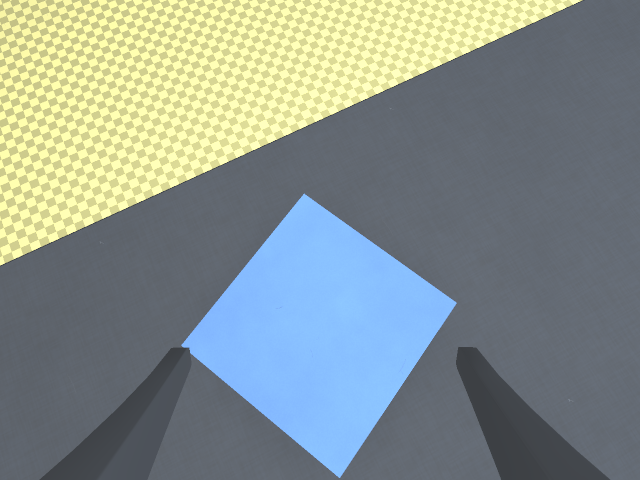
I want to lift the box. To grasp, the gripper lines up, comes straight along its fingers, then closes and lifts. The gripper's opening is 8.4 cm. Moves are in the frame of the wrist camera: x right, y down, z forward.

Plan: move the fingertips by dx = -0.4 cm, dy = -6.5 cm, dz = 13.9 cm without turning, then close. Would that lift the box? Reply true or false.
false

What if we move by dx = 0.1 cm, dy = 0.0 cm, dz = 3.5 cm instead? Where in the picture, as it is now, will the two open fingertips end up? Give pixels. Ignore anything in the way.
(220, 330) and (429, 330)

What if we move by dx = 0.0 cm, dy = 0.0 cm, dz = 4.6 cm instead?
(225, 324) and (419, 324)

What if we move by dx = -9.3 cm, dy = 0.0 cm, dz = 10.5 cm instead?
(89, 302) and (234, 302)

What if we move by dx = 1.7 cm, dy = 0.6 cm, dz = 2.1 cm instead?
(255, 355) and (483, 355)

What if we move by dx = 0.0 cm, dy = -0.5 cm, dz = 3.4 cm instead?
(217, 318) and (427, 317)

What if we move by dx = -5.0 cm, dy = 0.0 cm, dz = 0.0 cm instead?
(31, 355) and (297, 355)

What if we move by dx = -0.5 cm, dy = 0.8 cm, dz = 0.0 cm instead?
(176, 381) and (442, 381)

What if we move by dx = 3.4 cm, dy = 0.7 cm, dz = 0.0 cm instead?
(298, 376) and (565, 376)
